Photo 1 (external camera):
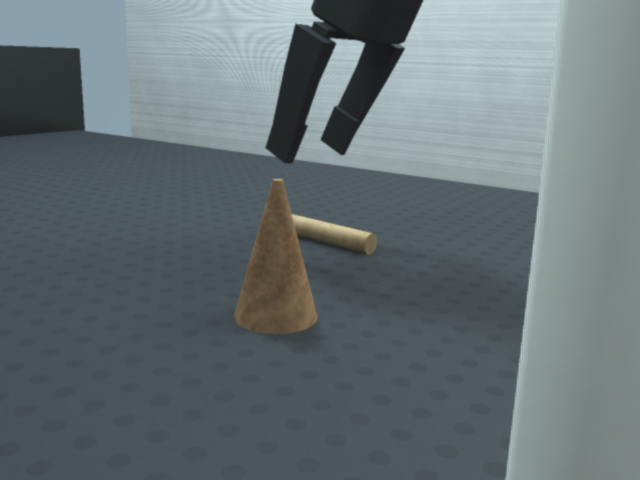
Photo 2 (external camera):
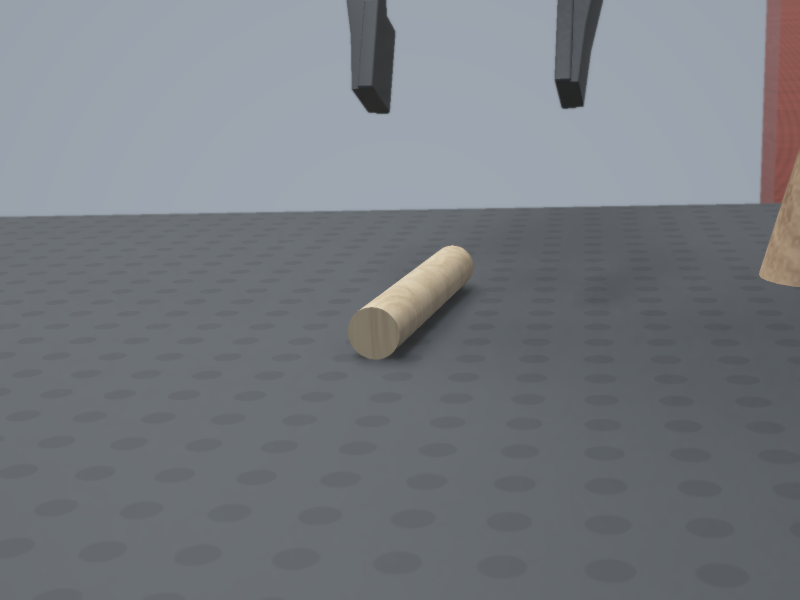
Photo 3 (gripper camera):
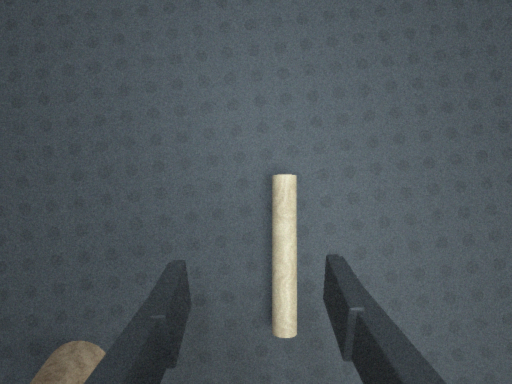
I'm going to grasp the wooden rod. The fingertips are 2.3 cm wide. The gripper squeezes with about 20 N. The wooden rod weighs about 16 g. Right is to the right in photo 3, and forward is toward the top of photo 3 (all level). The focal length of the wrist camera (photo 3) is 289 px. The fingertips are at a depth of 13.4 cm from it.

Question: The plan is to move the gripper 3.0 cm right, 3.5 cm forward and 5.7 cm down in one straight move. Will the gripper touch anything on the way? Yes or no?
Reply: No

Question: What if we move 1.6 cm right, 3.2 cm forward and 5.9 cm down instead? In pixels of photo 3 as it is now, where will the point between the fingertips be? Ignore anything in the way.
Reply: (279, 210)

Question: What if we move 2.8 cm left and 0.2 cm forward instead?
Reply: (196, 275)

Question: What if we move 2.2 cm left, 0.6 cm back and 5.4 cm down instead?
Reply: (221, 268)

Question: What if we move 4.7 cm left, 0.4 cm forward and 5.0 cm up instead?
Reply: (97, 309)

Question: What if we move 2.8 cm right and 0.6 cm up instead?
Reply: (320, 283)

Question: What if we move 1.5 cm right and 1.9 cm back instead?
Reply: (288, 322)

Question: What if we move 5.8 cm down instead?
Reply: (255, 258)
